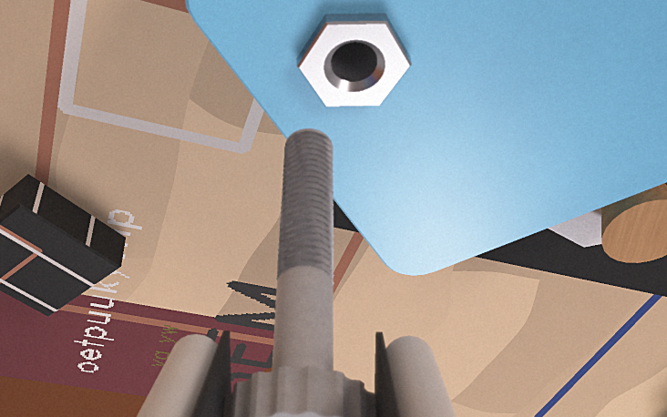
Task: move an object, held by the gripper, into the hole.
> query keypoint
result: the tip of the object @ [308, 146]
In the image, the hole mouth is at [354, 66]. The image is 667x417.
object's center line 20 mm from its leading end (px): [306, 235]
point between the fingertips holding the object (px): [302, 378]
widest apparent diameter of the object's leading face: 47 px
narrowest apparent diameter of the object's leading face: 36 px
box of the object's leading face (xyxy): [285, 127, 332, 164]
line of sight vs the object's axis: 40°
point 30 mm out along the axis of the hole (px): [367, 178]
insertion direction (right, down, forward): [-0.04, -0.75, 0.66]
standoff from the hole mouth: 24 mm
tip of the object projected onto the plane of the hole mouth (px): [304, 60]
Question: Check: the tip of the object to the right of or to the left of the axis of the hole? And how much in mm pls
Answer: 9 mm left
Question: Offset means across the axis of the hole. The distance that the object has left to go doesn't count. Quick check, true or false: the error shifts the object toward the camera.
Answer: True
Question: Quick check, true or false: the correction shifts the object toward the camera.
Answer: False
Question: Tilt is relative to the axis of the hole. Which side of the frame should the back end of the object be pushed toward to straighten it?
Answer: Right
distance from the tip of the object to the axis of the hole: 9 mm
